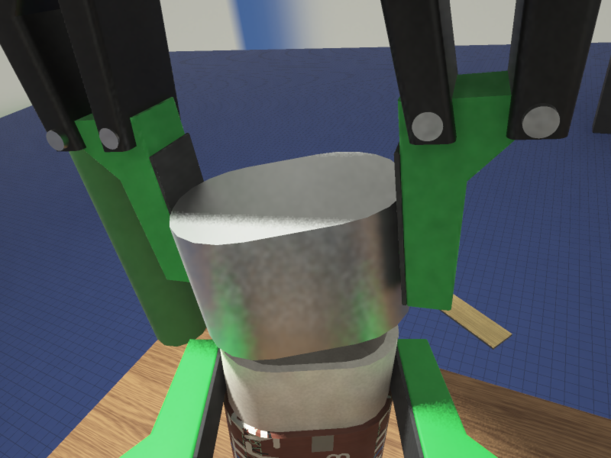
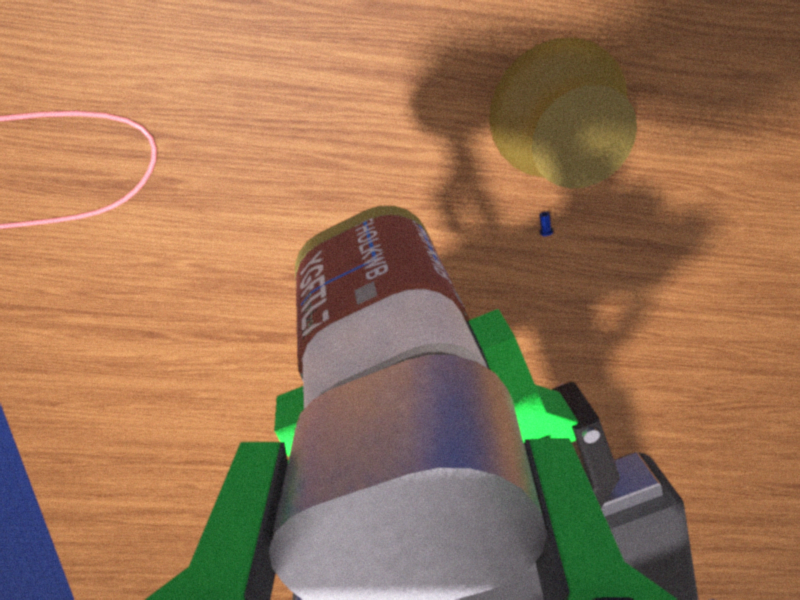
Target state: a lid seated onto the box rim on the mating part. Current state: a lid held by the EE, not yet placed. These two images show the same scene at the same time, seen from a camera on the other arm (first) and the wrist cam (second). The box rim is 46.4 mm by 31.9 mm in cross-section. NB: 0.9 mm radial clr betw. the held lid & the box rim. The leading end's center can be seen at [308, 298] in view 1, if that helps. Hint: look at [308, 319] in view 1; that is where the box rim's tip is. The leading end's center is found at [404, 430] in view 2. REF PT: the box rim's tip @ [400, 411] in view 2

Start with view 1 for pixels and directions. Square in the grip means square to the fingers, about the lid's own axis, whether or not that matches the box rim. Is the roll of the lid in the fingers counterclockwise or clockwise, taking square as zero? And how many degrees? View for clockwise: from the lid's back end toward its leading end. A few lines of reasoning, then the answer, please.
Across its leading end, its midline runs from [209, 317] to [406, 280]
Square in the fingers, that would run from [221, 289] to [410, 310]
So it's rolled about 25° counterclockwise
Final answer: counterclockwise, 25 degrees
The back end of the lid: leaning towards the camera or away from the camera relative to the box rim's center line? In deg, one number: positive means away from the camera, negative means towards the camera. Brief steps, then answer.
Leading end at [308, 298]
30 mm back along its center line: [287, 193]
If it were straight, that would be at [308, 195]
The difference has a component of 3.5 px away from the camera
At about 2.27 px/mm, that's 3.5 / 2.27 = 1.5 mm
Its back end leans asin(1.5 / 30) = 3° that way, so its leading end points towards the camera
Final answer: 3
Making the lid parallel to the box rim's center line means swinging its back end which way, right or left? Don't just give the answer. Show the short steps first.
Leading end at [308, 298]
30 mm back along its center line: [287, 193]
If it were straight, that would be at [308, 195]
The difference has a component of 21.3 px left
At about 4.62 px/mm, that's 21.3 / 4.62 = 4.6 mm
Its back end leans asin(4.6 / 30) = 9° that way, so its leading end points right
Final answer: right
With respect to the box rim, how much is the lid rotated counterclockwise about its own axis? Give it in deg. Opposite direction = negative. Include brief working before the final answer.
Across its leading end, its midline runs from [209, 317] to [406, 280]
Matched to the box rim, that would run from [209, 315] to [407, 282]
So it's rolled about 2° counterclockwise
Final answer: 2
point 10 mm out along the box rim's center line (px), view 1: [308, 291]
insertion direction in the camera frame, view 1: [0.00, 0.83, 0.56]
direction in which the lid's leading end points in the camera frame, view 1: [0.15, 0.85, 0.51]
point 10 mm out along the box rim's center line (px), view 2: [408, 441]
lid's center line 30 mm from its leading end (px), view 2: [406, 547]
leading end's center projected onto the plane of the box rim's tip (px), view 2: [399, 409]
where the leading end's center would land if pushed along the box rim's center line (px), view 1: [308, 318]
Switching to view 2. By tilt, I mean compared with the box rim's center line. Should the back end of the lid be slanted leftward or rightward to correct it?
It should be slanted rightward.
